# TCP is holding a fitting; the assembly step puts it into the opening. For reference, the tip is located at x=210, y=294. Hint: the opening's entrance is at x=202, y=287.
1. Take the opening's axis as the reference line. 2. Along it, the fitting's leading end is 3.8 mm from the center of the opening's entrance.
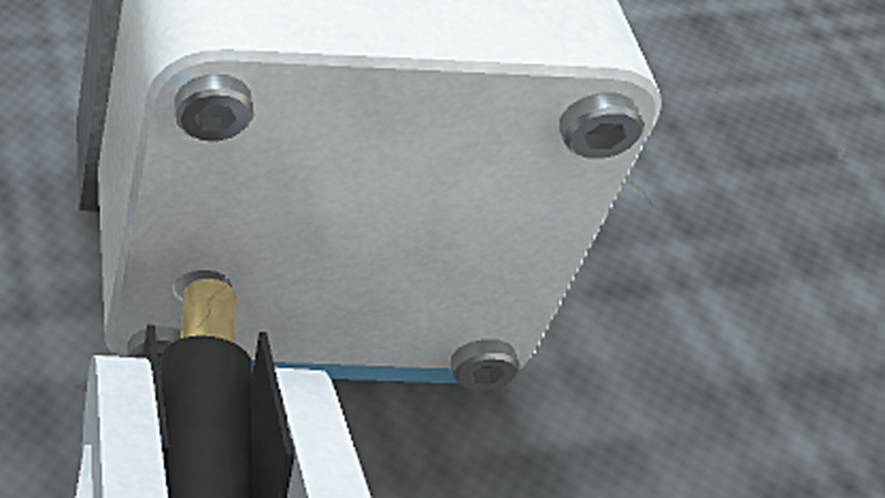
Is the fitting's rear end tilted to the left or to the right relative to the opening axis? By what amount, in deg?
left, 8°
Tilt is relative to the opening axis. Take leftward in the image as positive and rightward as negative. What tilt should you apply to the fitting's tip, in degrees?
8°
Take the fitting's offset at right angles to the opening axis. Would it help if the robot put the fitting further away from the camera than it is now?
Yes
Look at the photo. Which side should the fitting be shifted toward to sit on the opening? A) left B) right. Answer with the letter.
A
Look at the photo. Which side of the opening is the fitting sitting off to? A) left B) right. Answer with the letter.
B
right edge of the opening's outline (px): x=228, y=285
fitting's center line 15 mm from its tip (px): x=202, y=444
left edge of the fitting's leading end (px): x=184, y=293
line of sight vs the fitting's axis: 54°
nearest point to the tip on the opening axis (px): x=205, y=322
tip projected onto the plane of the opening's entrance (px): x=206, y=259
